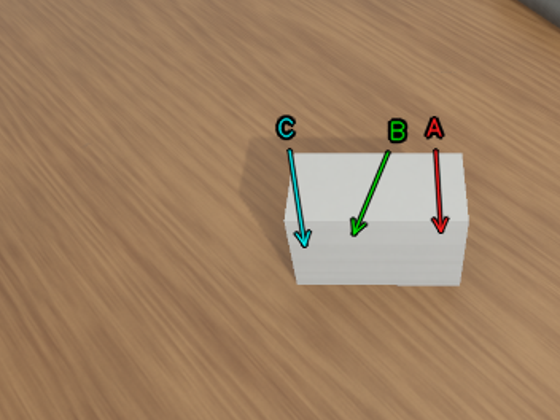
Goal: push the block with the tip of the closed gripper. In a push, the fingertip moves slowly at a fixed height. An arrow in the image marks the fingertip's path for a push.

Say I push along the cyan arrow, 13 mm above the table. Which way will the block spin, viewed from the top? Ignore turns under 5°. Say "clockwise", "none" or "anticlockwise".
anticlockwise
